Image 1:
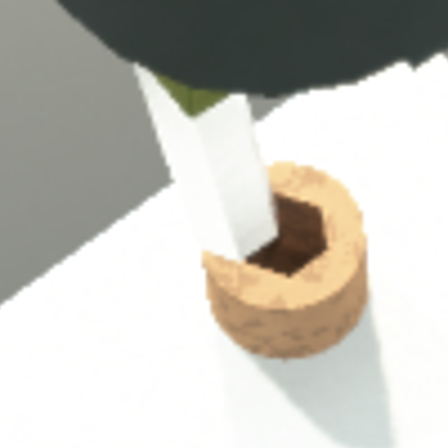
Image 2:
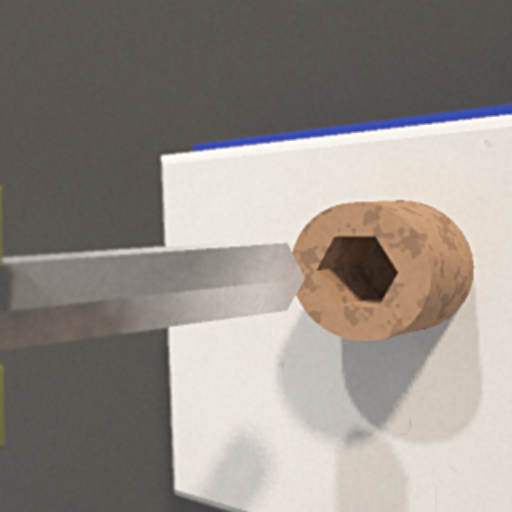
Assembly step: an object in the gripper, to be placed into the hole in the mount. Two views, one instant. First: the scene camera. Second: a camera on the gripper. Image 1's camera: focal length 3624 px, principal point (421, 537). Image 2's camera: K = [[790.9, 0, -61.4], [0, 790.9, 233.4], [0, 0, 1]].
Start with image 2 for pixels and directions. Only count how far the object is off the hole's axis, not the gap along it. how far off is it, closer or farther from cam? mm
farther, 5.4 mm
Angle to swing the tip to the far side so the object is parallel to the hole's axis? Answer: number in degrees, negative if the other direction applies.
+5
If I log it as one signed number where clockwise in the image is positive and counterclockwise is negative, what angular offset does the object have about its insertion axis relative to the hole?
3°
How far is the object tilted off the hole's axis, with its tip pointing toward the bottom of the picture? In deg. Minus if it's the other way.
+1
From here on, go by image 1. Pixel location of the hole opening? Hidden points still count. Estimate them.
(282, 234)
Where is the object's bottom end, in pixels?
(235, 221)
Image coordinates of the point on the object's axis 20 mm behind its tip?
(207, 133)
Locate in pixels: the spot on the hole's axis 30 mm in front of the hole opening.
(268, 85)
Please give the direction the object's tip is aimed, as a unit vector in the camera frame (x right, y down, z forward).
[0.09, 0.34, 0.93]
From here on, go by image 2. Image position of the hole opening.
(355, 271)
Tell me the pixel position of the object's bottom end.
(273, 274)
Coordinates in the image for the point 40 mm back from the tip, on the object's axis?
(8, 301)
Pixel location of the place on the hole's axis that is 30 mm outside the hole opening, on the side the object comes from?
(206, 291)
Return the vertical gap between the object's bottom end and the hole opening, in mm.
9.1 mm
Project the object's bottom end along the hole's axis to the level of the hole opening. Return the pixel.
(313, 269)
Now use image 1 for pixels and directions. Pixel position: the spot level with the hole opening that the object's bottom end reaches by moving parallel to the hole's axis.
(240, 264)
